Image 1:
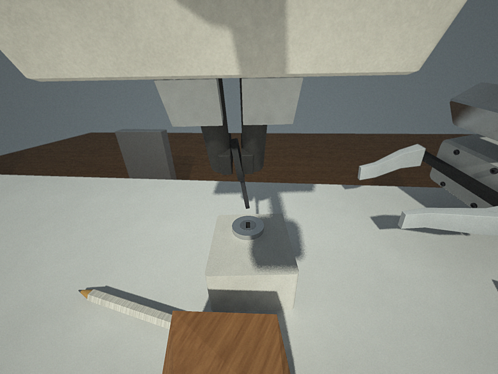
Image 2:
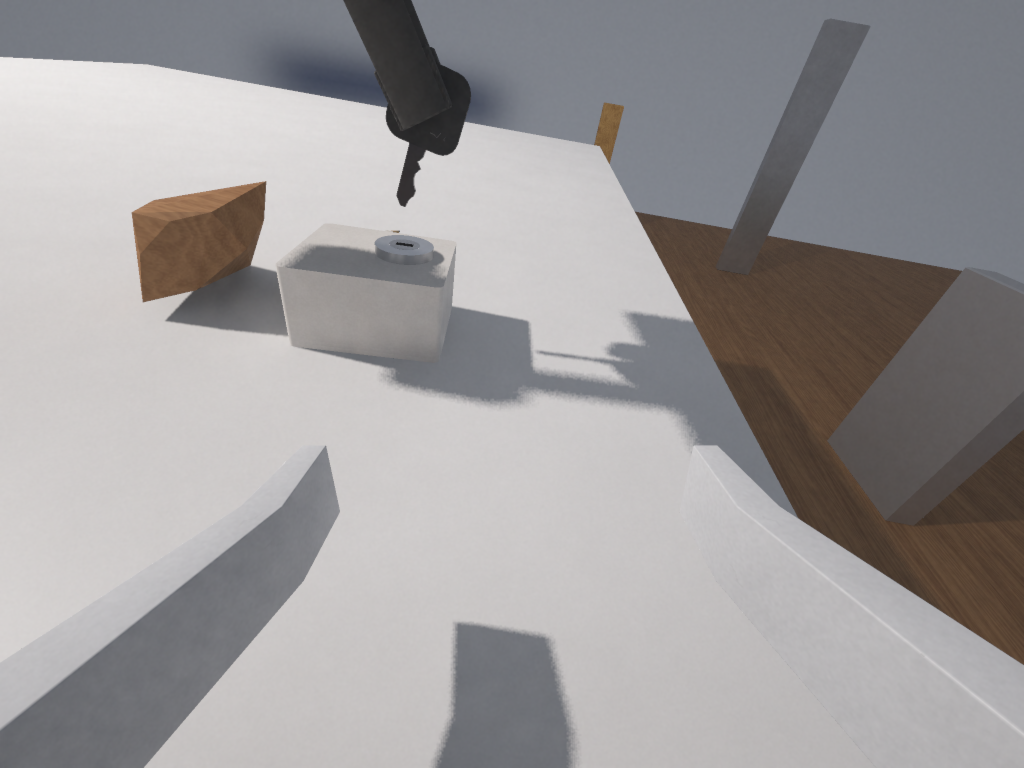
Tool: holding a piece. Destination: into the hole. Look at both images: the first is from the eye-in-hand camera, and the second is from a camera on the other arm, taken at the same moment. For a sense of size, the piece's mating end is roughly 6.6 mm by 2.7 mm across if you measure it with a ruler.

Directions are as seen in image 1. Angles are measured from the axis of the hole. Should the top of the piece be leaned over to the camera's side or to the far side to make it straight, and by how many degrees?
To the camera's side, 13 degrees.
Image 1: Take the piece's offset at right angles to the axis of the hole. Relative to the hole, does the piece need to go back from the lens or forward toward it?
Back from the lens, 0.6 mm.
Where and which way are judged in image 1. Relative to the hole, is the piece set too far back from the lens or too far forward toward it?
Too far forward toward the lens, 0.6 mm.
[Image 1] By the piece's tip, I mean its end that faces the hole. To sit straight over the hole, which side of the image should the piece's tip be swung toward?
Left
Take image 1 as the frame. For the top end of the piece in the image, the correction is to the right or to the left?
right
